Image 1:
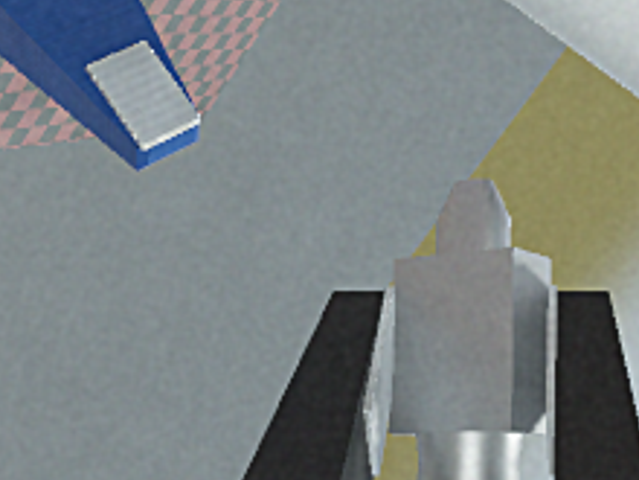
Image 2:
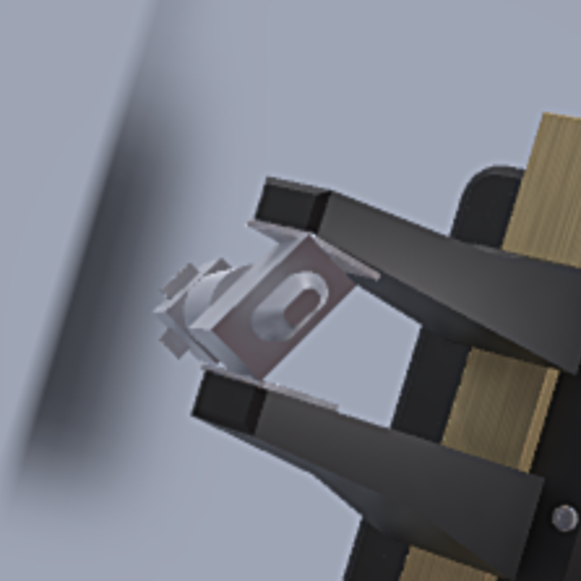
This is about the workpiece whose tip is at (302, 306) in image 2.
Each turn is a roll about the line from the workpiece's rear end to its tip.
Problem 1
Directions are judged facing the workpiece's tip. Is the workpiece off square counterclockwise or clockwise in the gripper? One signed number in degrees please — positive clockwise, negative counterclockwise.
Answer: 28
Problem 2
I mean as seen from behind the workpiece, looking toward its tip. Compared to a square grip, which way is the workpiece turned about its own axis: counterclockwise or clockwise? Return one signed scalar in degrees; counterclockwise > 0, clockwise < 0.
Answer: 28
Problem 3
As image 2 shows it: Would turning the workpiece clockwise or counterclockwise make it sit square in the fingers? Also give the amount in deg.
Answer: 28° counterclockwise
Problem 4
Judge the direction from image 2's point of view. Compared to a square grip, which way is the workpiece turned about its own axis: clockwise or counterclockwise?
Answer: Clockwise
